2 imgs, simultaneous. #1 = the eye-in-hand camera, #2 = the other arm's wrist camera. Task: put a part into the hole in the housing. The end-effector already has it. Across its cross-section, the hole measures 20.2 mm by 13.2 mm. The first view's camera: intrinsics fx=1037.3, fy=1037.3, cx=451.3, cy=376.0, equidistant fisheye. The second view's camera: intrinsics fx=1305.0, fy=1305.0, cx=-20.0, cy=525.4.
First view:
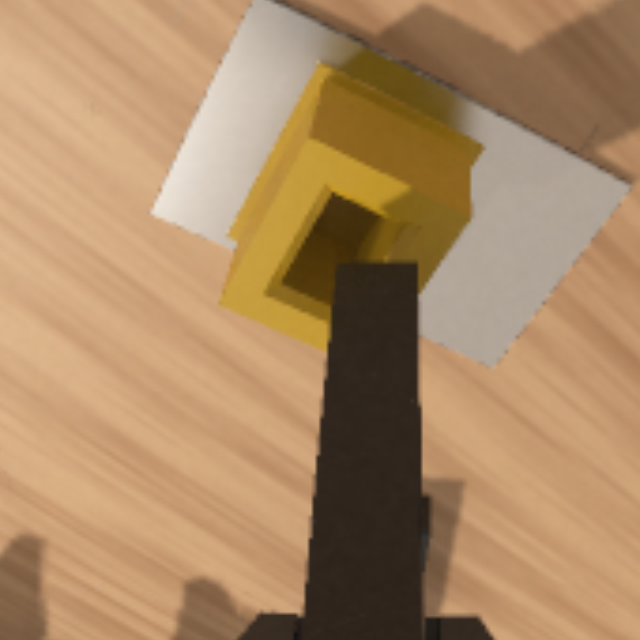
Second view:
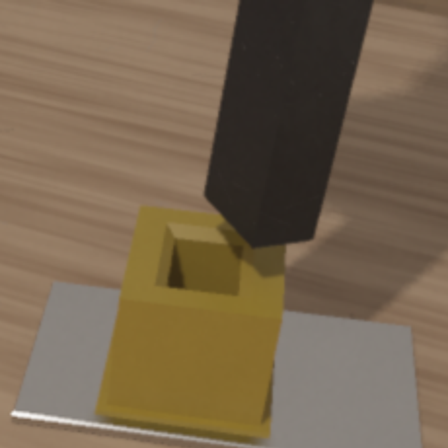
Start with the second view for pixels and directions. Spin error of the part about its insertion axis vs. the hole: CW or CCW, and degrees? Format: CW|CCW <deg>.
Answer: CCW 30
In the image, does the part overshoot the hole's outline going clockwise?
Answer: No.
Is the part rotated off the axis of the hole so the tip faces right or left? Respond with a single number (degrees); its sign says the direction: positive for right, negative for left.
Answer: -2
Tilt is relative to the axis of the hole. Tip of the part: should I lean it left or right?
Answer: Right.
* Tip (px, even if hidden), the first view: [380, 310]
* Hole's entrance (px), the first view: [340, 262]
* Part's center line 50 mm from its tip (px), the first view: [370, 553]
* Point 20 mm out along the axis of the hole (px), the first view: [329, 335]
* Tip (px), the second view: [256, 221]
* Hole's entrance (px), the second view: [207, 258]
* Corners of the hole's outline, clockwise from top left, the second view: [176, 228], [245, 236], [239, 290], [166, 281]
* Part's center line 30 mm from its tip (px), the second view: [291, 58]
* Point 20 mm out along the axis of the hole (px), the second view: [223, 158]
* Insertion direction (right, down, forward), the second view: [-0.03, 0.75, 0.66]
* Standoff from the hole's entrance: 0.86 cm
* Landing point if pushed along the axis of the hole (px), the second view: [248, 263]
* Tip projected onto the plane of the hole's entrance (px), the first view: [382, 280]
